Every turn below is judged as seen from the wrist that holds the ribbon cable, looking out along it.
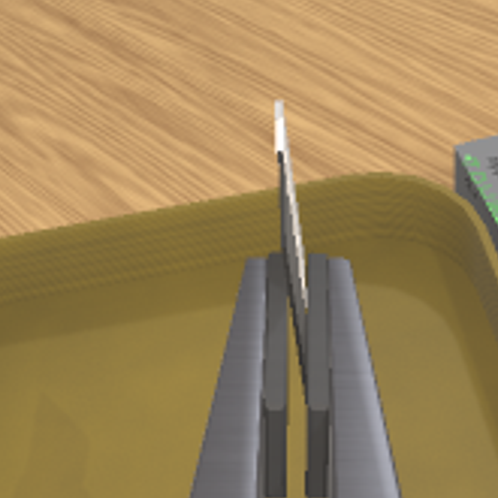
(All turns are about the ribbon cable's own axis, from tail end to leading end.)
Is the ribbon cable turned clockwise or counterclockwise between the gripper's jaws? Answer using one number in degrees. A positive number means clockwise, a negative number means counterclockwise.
-6
